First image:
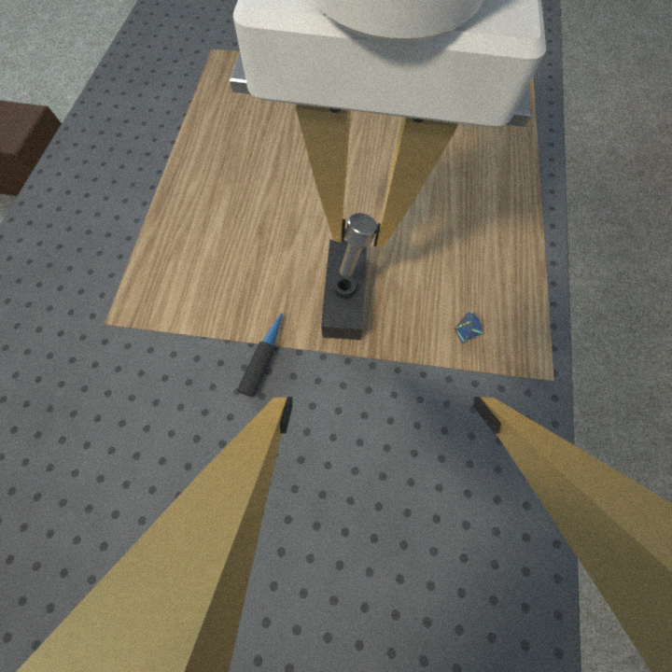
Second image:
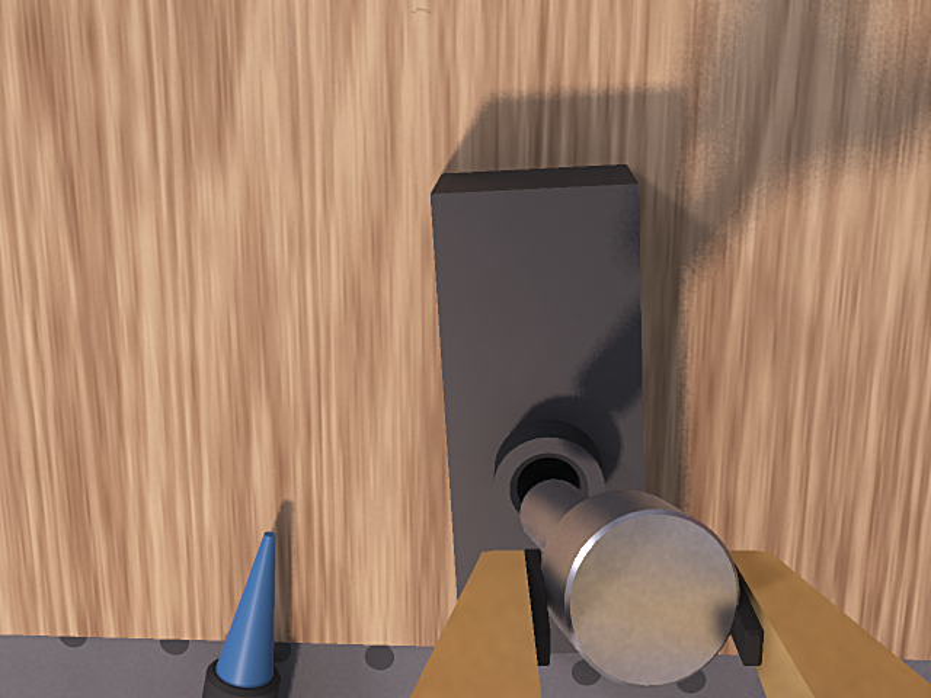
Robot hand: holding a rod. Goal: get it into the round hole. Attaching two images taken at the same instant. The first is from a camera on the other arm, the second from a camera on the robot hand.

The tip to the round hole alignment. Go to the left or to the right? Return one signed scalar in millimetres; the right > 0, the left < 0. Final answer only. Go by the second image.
0

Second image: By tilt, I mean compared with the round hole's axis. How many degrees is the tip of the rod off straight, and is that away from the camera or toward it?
12°, away from the camera

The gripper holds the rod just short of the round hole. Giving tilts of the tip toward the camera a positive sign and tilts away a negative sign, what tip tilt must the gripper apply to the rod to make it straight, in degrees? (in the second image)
+12°

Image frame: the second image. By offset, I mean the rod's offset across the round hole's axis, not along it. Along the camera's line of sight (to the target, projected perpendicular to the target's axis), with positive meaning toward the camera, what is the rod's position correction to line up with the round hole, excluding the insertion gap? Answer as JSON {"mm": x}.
{"mm": -2}

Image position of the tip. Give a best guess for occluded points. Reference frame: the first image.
[345, 272]

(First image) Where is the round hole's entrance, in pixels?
[345, 284]

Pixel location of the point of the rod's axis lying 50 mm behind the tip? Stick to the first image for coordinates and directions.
[363, 223]

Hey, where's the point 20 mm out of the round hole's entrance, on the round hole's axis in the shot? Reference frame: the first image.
[345, 271]

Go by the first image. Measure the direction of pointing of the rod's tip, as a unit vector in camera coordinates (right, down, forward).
[-0.21, 0.51, 0.83]

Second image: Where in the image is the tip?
[551, 511]

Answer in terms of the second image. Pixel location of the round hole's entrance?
[548, 490]

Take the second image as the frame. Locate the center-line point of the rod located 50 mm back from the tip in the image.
[652, 598]

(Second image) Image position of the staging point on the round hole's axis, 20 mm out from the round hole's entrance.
[550, 542]

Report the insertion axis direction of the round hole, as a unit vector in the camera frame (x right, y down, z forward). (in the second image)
[0.05, -0.28, 0.96]

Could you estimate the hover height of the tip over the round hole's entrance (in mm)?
14 mm

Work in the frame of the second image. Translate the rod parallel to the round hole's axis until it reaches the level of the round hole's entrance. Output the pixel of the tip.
[550, 477]

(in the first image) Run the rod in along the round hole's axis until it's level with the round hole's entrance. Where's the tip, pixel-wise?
[345, 281]

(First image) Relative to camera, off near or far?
Far
